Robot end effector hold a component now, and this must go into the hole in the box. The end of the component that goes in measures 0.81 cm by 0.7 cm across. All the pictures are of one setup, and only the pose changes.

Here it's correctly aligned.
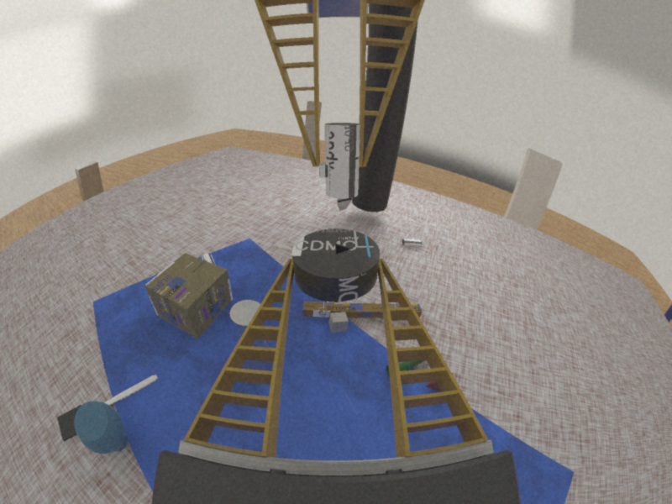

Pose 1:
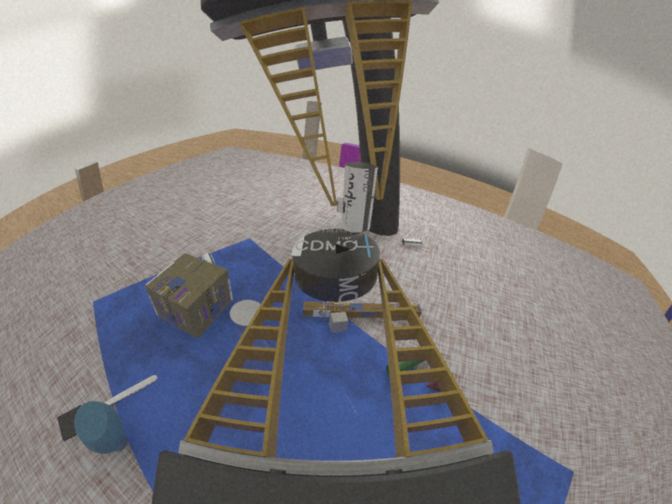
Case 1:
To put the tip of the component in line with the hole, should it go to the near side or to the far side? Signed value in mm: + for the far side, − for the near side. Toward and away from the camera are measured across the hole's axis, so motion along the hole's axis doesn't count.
-5

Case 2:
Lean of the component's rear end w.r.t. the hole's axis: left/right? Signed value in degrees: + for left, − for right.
-3
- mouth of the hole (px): (341, 248)

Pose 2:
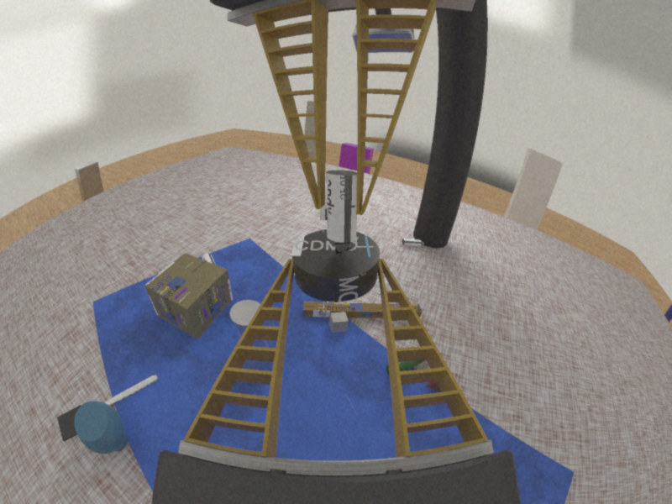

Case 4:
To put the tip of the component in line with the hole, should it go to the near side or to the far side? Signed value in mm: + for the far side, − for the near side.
3

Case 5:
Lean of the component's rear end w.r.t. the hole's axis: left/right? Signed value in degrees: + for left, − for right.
0
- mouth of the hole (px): (341, 248)

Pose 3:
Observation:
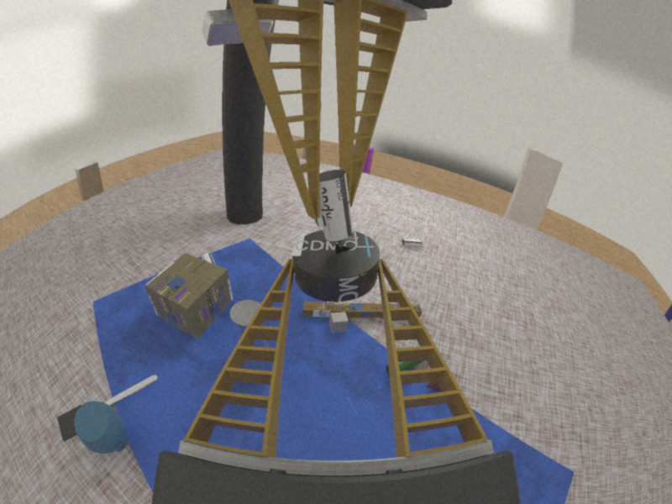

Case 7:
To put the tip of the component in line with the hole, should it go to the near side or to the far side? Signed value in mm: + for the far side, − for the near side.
-2

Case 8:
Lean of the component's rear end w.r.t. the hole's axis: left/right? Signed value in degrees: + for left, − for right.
8
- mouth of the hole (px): (341, 248)

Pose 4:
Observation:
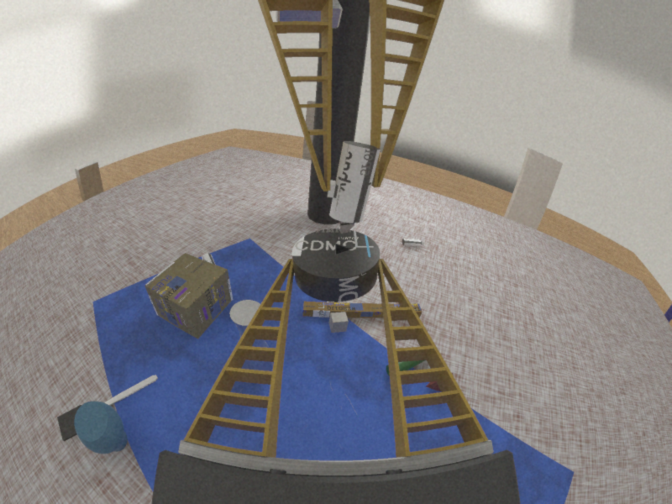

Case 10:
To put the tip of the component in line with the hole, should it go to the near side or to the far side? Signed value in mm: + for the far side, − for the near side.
11

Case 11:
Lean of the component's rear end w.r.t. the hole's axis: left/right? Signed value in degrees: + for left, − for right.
-10
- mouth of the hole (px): (341, 248)

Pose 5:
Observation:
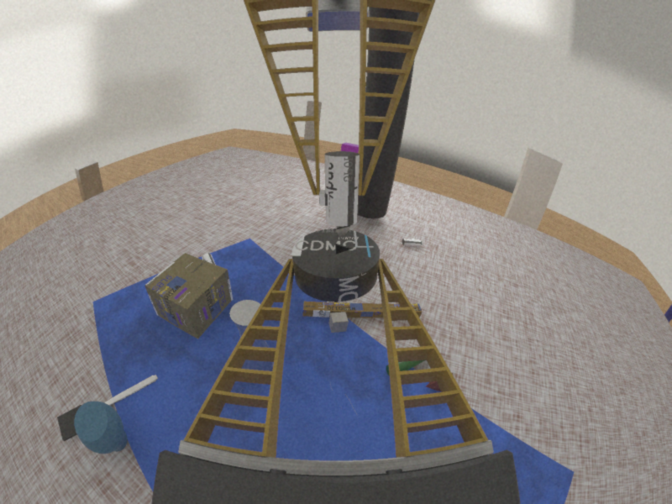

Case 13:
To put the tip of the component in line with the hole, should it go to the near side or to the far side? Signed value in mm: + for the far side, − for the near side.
2

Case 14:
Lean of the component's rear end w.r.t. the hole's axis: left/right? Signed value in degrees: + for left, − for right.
0
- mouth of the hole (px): (341, 248)
